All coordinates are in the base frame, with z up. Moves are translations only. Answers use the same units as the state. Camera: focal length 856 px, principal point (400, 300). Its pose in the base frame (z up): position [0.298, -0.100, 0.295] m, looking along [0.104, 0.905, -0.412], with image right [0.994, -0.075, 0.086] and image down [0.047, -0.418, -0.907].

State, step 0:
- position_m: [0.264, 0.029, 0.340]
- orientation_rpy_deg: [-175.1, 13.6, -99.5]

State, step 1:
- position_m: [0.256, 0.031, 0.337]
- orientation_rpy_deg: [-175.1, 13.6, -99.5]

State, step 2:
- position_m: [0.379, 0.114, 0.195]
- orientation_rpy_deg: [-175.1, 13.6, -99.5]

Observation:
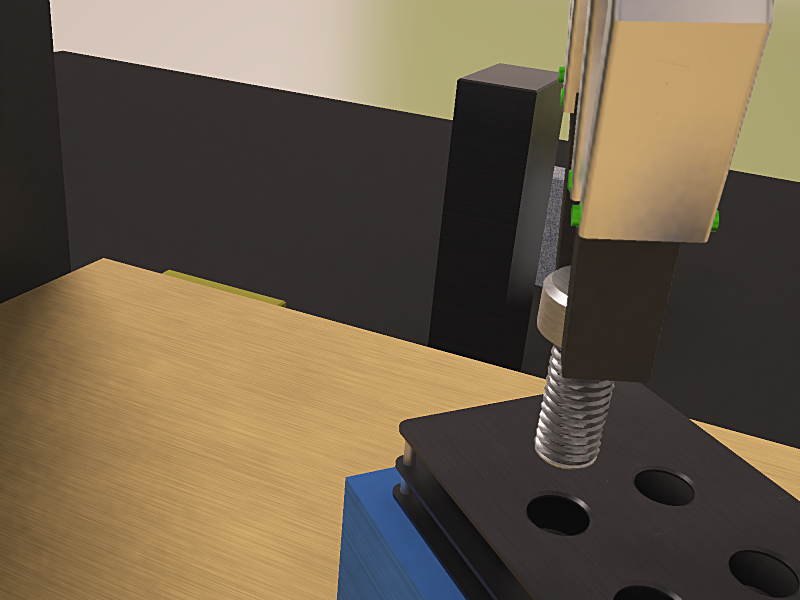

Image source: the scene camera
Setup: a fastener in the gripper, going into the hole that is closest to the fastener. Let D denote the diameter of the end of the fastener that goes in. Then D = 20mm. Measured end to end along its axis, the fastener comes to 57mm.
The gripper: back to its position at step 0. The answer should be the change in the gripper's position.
[-0.115, -0.085, 0.145]
